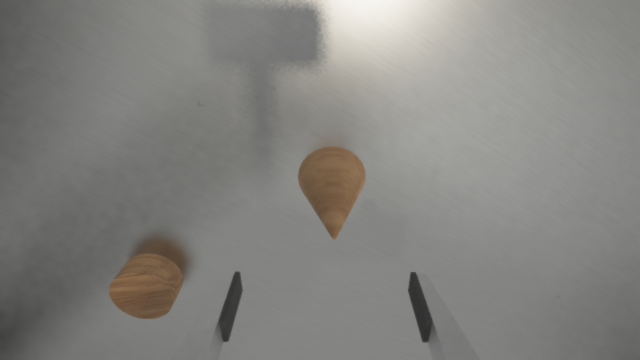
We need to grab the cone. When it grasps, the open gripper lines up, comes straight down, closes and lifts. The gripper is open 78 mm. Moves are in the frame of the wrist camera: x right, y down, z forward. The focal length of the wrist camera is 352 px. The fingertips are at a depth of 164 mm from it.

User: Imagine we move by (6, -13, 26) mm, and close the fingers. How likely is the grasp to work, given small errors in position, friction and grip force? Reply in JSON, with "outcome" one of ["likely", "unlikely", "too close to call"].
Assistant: {"outcome": "too close to call"}
